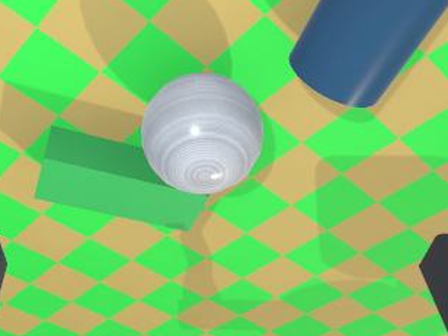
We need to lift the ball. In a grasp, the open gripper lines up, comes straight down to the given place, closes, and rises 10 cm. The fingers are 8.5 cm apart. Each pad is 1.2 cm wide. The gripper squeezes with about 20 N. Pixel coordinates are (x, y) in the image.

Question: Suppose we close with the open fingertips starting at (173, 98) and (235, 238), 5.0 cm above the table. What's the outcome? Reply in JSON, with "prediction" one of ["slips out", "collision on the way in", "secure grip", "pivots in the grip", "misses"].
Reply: {"prediction": "slips out"}
